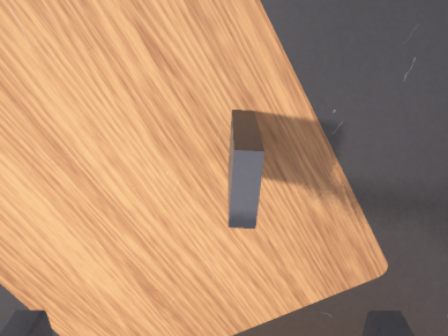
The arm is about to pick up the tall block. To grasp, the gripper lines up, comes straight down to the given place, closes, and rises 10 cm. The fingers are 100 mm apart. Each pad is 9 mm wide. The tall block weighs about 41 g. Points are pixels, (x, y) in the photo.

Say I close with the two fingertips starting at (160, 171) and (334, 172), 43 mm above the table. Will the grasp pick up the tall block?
Yes.
